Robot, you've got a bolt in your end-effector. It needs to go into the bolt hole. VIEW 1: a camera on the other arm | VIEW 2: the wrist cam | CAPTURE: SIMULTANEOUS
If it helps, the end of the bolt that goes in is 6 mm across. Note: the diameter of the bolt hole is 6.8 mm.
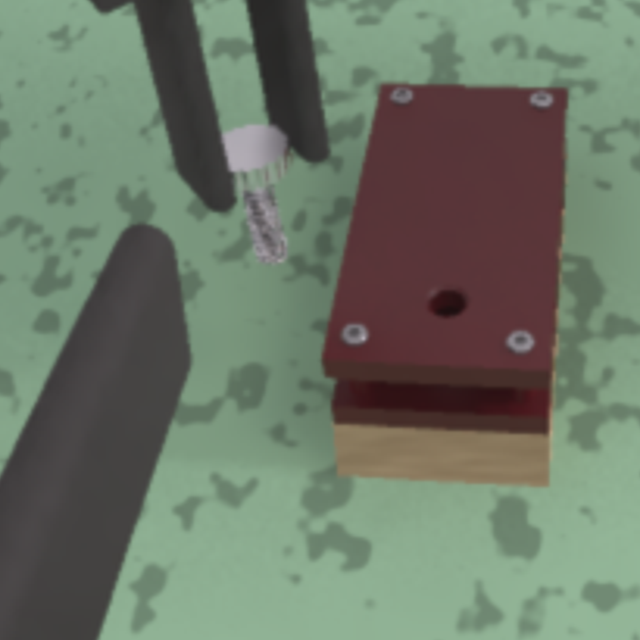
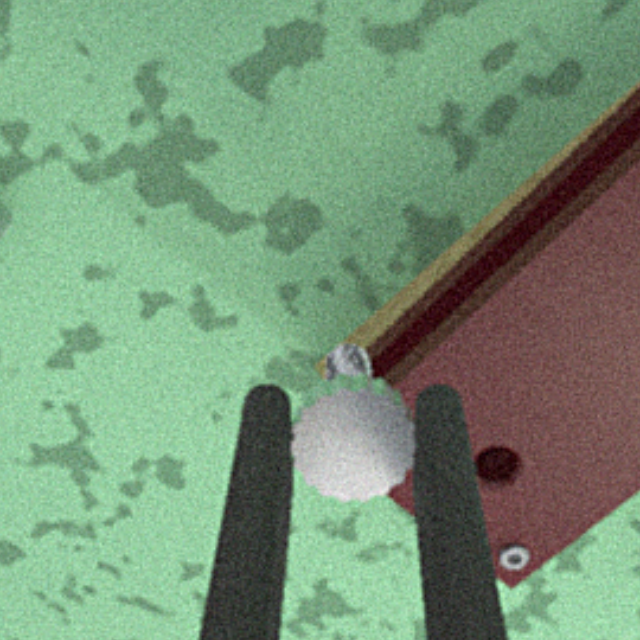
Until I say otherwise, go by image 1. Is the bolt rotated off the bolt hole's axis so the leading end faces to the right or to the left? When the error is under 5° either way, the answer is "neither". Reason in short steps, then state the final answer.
Leading end at (272, 255)
20 mm back along its center line: (252, 169)
If it were straight, that would be at (256, 177)
The difference has a component of 2.7 px to the left
At about 5.63 px/mm, that's 2.7 / 5.63 = 0.5 mm
Its rear end leans asin(0.5 / 20) = 1° that way, so its leading end points to the right
Answer: neither

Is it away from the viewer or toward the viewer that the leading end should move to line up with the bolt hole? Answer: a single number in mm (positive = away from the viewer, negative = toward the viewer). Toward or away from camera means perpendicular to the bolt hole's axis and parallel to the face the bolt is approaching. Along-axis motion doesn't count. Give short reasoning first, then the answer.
Image 1: leading end at (272, 255), bolt hole at (447, 300)
Image 2: leading end at (347, 363), bolt hole at (496, 467)
Let g be the gap along the axis, d the offset away from image 1's camera, and s the offset to the right in image 1
s ≈ -31.0 mm
In image 1 it looks 11.0 mm out along the axis: 0.66 g + 0.75 d + 0.07 s = 11.0
In image 2 it looks -17.7 mm out along the axis: 0.59 g - 0.61 d + 0.54 s = -17.7
Solving: g = 8.7 mm, d = 9.9 mm
Answer: -9.9

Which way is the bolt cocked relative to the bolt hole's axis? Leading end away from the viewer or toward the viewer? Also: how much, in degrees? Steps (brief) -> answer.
If it were straight, the bolt would be seen about 44° from end-on
It's seen about 52° from end-on
Its rear end leans 52 - 44 = 8° away from the viewer, so its leading end points toward the viewer
Answer: toward, 8°
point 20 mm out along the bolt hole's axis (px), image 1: (441, 225)
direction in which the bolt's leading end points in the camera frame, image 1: [0.06, 0.79, 0.61]
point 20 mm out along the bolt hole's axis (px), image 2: (514, 552)
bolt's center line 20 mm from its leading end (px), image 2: (352, 427)
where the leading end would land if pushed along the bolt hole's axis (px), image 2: (347, 334)
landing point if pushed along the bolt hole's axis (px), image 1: (279, 286)

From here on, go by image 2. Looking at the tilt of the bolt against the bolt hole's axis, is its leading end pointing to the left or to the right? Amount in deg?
left, 3°

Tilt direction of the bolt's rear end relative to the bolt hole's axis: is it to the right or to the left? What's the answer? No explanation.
right
